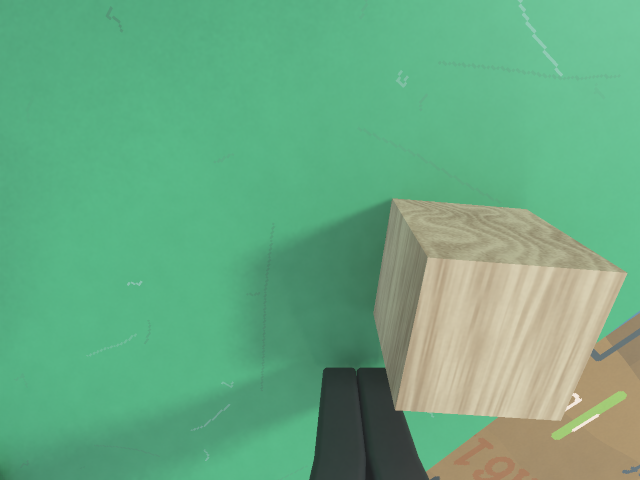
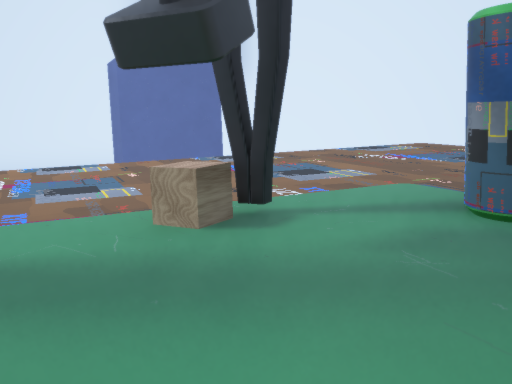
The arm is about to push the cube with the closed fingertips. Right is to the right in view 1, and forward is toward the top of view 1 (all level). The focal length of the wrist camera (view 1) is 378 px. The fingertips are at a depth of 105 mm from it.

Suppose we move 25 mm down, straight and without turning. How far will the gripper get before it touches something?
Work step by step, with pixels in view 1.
Path of the gripper's tip: (355, 385) to (349, 330)
Height above the table: 6 mm to -18 mm
After 7 mm, a finger hits the table at (359, 350).
Answer: About 7 mm
